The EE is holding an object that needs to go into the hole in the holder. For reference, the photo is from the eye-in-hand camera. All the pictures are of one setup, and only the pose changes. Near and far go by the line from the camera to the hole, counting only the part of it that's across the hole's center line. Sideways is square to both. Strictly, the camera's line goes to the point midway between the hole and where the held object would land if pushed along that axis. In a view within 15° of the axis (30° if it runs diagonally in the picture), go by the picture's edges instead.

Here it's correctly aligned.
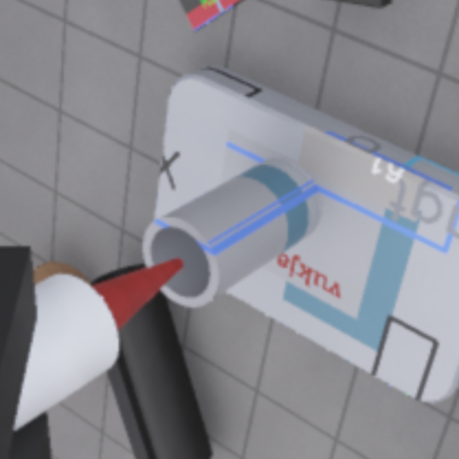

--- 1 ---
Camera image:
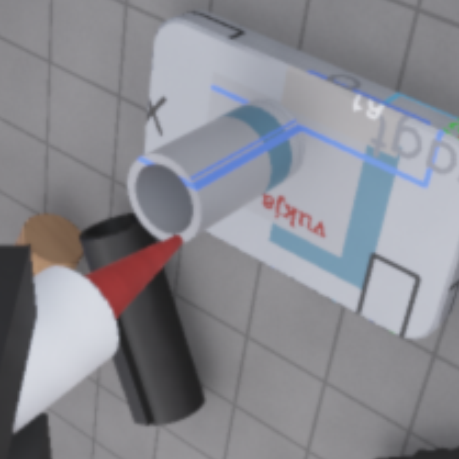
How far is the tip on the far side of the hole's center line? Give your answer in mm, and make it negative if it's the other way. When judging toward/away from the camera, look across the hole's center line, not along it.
-4.4
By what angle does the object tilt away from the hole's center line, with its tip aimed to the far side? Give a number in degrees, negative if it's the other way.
-3
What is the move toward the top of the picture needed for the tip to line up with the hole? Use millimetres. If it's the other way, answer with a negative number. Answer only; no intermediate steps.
7.7
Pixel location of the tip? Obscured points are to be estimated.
(178, 239)
